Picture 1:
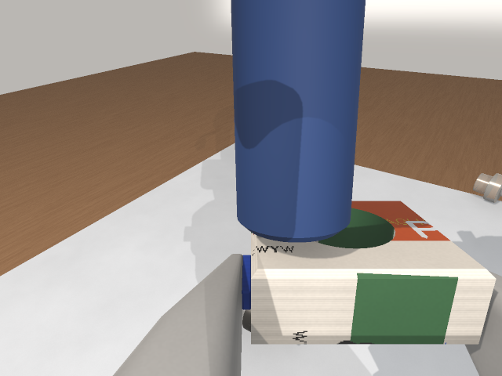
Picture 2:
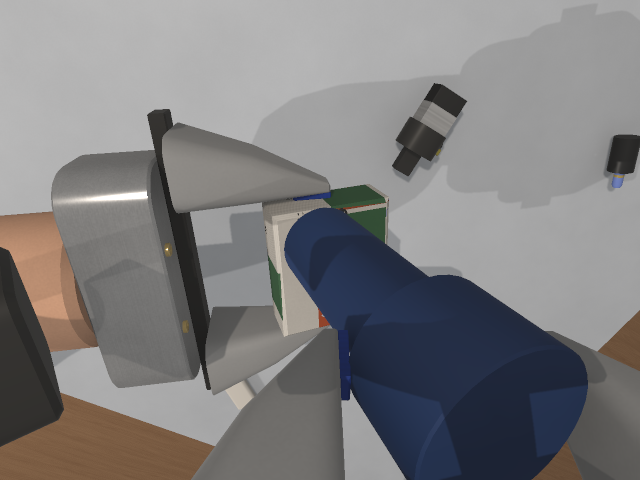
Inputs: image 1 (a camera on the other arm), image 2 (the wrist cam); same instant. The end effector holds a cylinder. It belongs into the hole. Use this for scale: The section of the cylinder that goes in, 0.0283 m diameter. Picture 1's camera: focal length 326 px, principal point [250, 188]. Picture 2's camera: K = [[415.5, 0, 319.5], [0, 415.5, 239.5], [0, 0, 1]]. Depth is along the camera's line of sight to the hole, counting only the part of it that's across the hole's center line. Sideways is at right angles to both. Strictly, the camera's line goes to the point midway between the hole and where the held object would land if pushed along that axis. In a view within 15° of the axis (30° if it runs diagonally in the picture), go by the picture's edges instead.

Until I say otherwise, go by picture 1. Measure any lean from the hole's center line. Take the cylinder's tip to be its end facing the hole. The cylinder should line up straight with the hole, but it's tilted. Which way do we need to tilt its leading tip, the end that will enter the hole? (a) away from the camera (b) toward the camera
a
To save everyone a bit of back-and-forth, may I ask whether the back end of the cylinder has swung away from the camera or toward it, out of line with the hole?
Away
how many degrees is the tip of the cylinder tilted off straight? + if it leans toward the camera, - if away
+2°
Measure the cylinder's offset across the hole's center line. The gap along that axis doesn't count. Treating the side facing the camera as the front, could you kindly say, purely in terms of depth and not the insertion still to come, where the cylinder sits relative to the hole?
In front of it
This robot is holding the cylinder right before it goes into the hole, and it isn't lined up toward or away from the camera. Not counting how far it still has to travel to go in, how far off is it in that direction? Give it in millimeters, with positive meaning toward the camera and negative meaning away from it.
+13.1 mm
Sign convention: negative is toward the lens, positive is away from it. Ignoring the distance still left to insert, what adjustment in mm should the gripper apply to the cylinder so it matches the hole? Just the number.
13.1
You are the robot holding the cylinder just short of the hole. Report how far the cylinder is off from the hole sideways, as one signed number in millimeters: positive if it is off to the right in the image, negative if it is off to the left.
-13.0 mm
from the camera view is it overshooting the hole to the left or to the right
to the left
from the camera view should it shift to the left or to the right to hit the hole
to the right
